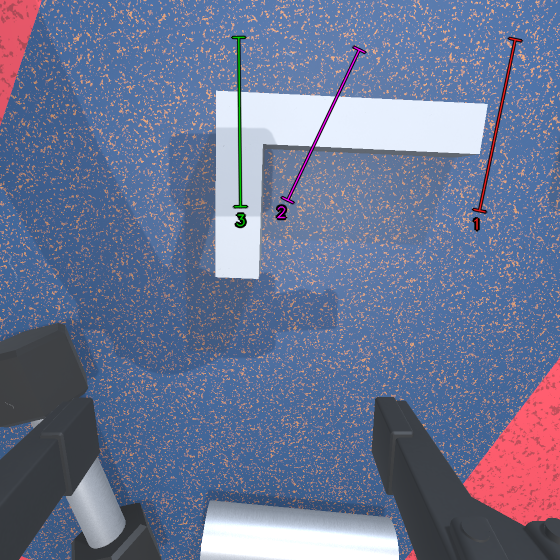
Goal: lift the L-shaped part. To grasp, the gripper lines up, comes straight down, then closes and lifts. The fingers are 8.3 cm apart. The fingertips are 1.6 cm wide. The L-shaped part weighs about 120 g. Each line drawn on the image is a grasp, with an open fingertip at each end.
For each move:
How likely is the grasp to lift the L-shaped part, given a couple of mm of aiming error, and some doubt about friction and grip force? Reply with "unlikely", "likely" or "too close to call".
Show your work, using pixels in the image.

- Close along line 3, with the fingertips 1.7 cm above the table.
Open fingertips: [240, 206] and [238, 37]
Way in: a finger hits the L-shaped part at [256, 217].
Answer: unlikely
